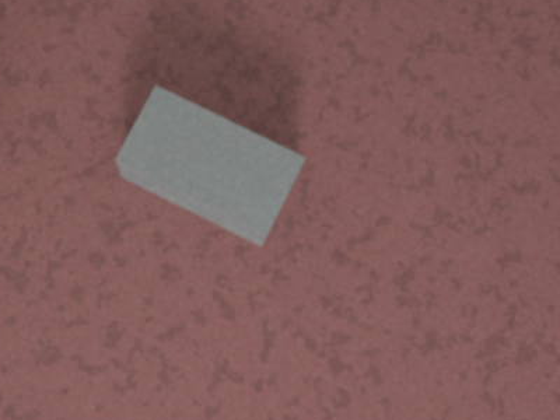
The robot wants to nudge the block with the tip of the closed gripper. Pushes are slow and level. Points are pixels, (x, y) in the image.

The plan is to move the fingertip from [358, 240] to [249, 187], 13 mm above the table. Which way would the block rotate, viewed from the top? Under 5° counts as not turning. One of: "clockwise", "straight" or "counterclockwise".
straight
